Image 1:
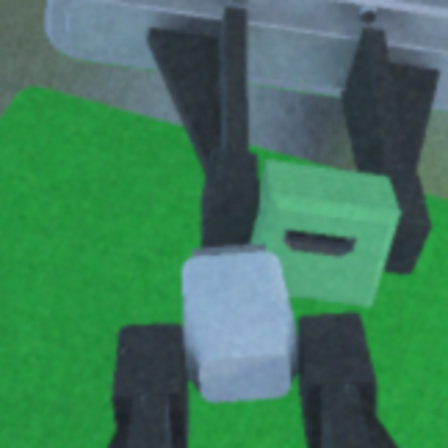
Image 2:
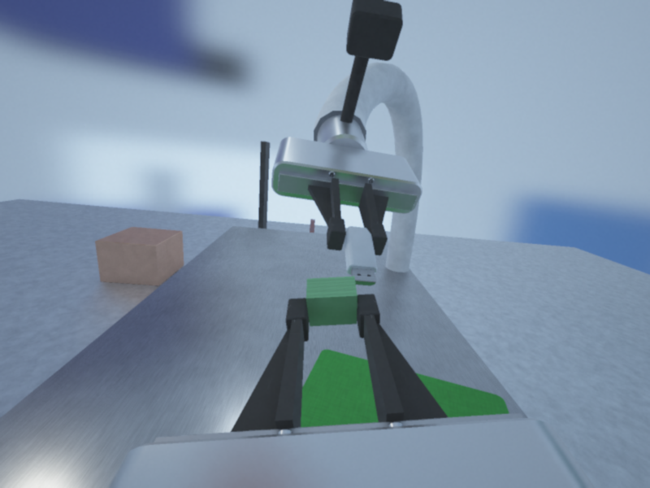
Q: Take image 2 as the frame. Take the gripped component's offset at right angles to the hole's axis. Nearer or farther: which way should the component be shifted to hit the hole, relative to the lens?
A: Nearer

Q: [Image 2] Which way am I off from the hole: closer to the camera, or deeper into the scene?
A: Deeper into the scene.

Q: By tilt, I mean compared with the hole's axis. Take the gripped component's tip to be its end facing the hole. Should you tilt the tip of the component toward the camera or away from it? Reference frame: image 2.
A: toward

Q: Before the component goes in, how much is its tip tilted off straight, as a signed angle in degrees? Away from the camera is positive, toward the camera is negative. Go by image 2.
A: +9°

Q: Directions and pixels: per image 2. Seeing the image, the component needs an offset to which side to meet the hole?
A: The left

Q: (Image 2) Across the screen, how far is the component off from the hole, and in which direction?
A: 17.2 mm to the right
